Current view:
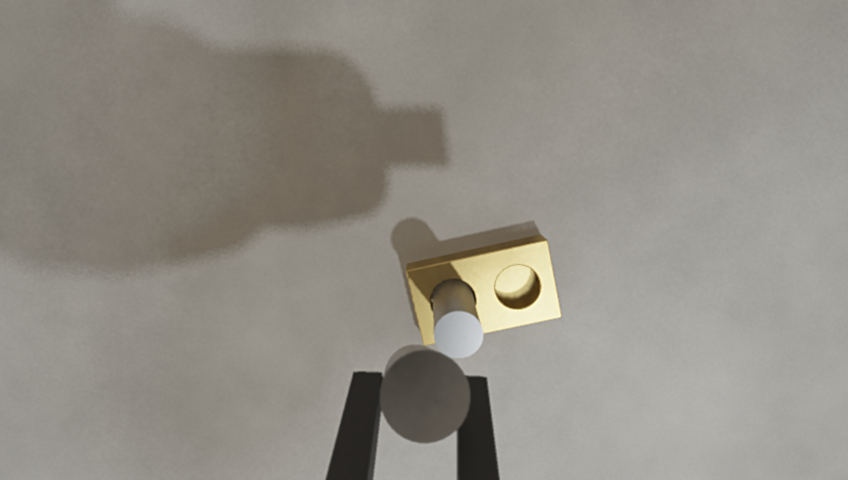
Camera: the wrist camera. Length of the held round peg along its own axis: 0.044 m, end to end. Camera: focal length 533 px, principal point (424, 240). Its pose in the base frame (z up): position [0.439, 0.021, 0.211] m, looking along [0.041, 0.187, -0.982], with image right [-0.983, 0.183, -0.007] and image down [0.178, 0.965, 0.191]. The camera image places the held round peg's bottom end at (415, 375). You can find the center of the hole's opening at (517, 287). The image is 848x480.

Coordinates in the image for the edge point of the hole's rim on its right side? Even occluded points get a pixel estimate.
(540, 281)
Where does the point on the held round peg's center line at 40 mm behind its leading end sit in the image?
(423, 393)
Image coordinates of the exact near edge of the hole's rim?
(512, 266)
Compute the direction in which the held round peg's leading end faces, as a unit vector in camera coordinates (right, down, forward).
[-0.06, 0.17, 0.98]
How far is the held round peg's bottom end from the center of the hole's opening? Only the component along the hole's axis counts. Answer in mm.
68.3 mm
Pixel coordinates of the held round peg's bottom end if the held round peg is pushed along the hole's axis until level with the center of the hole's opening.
(419, 296)
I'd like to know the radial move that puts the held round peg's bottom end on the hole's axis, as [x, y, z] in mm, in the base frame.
[-37.5, 3.3, 0.0]
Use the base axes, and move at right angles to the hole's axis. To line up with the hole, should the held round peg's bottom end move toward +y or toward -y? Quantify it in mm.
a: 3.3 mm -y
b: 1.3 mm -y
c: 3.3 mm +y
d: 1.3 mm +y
c
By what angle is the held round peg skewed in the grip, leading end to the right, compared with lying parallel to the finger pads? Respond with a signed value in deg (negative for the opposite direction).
-5
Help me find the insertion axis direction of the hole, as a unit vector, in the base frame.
[0.00, 0.00, -1.00]
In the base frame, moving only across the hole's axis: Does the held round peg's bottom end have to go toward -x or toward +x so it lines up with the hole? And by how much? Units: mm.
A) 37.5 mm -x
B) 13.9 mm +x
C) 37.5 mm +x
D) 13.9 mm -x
A
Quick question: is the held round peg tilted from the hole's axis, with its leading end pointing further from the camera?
Yes
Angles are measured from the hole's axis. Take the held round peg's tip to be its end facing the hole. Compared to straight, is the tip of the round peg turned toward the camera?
No
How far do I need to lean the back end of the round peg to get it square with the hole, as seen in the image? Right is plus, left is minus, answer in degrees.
-9°
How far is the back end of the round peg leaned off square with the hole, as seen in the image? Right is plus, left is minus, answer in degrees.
9°
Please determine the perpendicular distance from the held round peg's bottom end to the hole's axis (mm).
37.6 mm
